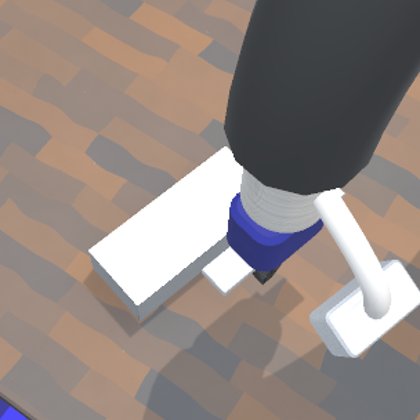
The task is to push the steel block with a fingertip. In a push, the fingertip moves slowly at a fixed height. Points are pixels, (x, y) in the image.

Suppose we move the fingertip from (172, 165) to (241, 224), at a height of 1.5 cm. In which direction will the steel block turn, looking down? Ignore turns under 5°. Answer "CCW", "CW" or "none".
CW
